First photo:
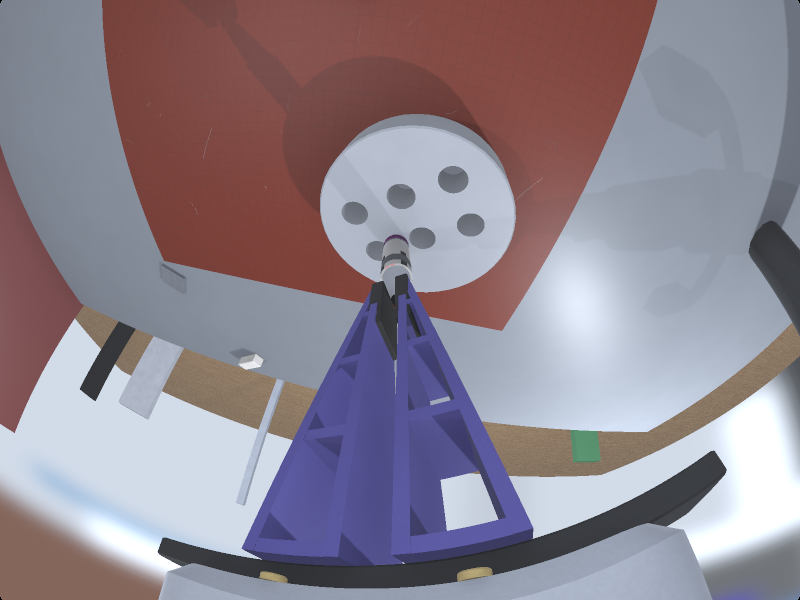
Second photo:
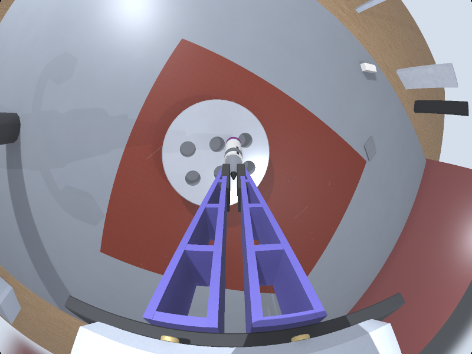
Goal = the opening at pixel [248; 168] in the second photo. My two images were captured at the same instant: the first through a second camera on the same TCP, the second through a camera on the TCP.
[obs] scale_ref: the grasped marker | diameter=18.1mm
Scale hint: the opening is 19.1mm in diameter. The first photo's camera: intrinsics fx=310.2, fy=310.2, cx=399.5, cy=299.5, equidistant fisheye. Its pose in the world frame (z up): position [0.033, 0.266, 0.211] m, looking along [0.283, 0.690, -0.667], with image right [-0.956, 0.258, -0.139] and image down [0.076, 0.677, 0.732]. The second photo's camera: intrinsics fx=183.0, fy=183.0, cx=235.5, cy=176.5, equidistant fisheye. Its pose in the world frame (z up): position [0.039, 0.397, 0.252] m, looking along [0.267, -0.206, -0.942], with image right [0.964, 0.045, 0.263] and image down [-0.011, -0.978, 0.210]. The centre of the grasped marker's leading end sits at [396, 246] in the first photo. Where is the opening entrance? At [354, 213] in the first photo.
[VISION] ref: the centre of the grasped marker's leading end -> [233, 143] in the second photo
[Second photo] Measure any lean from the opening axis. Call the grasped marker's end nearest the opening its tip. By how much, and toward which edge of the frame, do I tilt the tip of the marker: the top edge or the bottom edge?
20° toward the bottom edge
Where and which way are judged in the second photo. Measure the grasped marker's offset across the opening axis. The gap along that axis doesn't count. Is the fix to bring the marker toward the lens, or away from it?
Away from the lens, 30.4 mm.
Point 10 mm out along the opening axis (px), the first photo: [350, 221]
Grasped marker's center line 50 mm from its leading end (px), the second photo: [233, 159]
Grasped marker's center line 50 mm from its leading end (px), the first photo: [396, 273]
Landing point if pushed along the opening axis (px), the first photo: [396, 243]
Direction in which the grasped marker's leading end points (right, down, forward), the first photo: [-0.01, -0.47, 0.88]
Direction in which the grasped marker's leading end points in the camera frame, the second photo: [-0.01, -0.47, 0.88]
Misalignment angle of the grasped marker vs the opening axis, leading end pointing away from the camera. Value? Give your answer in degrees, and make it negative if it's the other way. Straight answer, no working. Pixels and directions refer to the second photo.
8
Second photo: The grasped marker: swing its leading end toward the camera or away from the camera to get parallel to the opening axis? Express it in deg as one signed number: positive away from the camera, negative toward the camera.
-8
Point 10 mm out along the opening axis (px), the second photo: [251, 169]
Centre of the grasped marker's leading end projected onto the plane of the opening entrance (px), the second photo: [232, 143]
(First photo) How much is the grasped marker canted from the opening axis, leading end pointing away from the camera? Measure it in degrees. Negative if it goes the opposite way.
21
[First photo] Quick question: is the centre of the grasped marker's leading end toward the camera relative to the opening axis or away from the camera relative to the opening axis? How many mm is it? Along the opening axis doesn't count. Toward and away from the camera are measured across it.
Away, 13.2 mm
